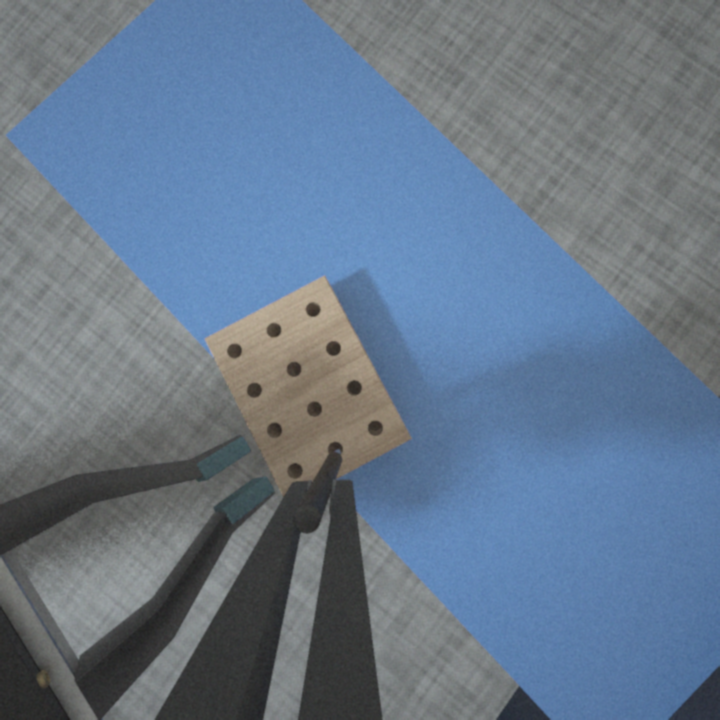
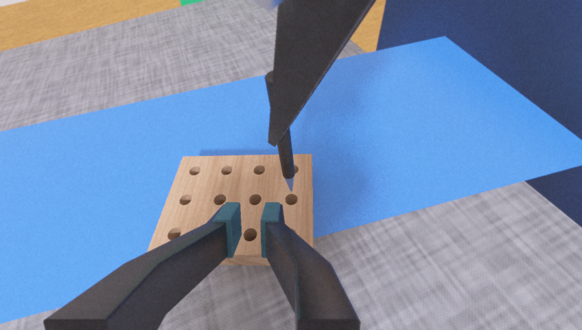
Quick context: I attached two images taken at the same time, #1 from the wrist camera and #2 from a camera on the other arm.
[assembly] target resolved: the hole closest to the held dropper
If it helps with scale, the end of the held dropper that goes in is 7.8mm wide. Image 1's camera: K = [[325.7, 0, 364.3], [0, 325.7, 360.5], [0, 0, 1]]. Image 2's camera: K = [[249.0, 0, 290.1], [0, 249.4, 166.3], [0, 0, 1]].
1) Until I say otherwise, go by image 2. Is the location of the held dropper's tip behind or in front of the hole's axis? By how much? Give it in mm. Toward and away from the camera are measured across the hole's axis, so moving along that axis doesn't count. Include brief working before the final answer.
Image 2: tip at (291,190), hole at (291,199)
Image 1: tip at (338,450), hole at (335,449)
Let g be the gap along the axis, d the offset away from image 2's camera, and s the offset to the right in image 2
s ≈ 1.0 mm
In image 2 it looks 6.4 mm out along the axis: 0.49 g + 0.87 d = 6.4
In image 1 it looks -0.4 mm out along the axis: 0.23 g - 0.89 d + 0.41 s = -0.4
Solving: g = 7.8 mm, d = 2.9 mm
=> Behind, 2.9 mm
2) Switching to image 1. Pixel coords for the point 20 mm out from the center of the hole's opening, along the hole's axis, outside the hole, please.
(331,456)
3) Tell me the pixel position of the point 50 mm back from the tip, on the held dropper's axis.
(327,474)
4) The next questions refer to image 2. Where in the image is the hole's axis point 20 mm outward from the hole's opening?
(289,185)
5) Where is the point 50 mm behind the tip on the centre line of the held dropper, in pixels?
(284,147)
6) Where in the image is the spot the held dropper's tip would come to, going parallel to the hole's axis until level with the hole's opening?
(292,195)
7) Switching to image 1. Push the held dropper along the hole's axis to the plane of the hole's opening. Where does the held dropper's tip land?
(339,447)
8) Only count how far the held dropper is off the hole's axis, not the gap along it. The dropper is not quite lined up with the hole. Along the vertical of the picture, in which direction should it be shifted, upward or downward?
Downward
